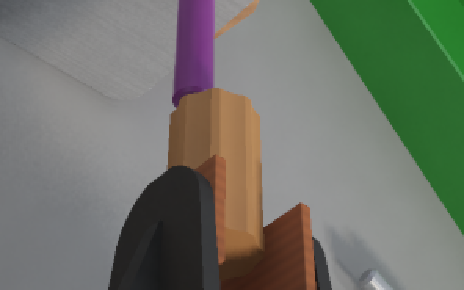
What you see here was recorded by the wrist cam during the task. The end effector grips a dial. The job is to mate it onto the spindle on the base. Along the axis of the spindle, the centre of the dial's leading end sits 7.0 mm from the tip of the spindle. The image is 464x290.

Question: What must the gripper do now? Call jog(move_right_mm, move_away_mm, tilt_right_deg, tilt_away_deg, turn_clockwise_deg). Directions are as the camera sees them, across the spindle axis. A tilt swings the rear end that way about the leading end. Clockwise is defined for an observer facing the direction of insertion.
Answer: jog(-3.6, 4.7, 0, -2, 0)

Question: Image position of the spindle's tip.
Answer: [192, 103]

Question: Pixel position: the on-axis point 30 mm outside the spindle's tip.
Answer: [187, 265]

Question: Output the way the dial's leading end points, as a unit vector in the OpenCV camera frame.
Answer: [0.00, -0.61, 0.80]

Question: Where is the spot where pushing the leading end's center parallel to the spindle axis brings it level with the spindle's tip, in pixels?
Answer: [215, 83]

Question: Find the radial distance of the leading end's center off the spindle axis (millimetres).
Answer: 5.9 mm
